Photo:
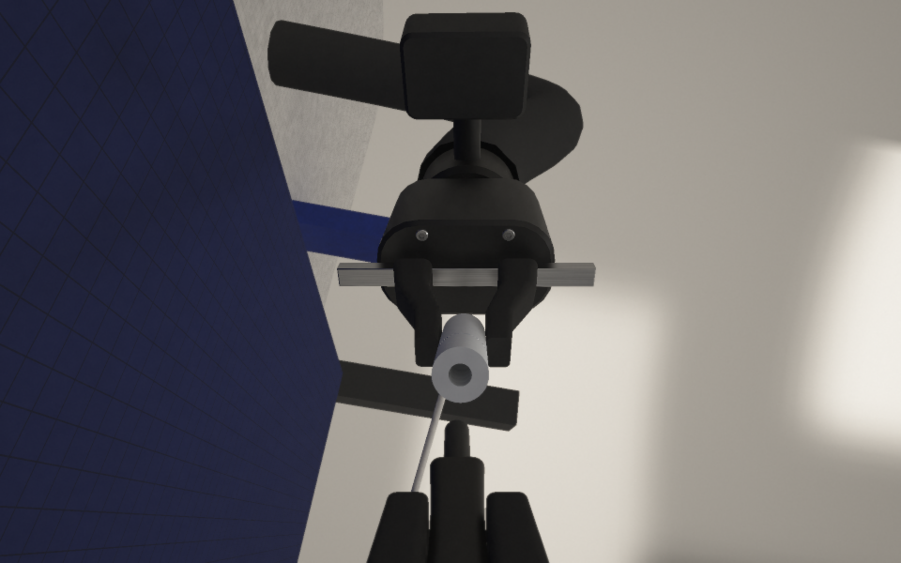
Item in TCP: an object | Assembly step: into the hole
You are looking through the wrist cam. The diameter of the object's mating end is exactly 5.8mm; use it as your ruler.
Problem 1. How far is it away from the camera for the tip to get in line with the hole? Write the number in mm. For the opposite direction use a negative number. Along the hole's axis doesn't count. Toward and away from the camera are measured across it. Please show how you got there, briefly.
Tip at [456, 430], hole at [460, 374]
Gap along the axis ≈ 14.1 mm
Pushed straight in, it lands at [458, 408]
Its miss has a component of 33.7 px further from the camera
Scale that way ≈ 3.71 px/mm
Offset = 33.7 / 3.71 = 9.1 mm
=> -9.1
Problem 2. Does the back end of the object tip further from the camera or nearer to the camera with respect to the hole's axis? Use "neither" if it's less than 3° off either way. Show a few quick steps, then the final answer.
Tip at [456, 430]
30 mm back along its center line: [457, 524]
If it were straight, that would be at [451, 497]
The difference has a component of 28.3 px further from the camera
At about 5.23 px/mm, that's 28.3 / 5.23 = 5.4 mm
Its back end leans asin(5.4 / 30) = 10° that way, so its tip points nearer to the camera
=> further
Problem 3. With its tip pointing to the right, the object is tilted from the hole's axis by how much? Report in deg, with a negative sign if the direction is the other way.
-3
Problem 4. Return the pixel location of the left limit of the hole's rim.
[448, 373]
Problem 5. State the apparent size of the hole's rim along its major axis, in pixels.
23 px
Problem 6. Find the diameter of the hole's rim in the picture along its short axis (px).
23 px
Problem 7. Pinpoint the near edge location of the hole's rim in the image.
[461, 363]
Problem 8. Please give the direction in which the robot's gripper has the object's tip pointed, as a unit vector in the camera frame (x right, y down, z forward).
[0.01, -0.30, 0.95]
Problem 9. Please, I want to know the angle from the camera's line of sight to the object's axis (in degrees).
33°
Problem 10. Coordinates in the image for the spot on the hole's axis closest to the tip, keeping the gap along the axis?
[458, 392]
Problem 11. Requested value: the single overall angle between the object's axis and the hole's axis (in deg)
11°
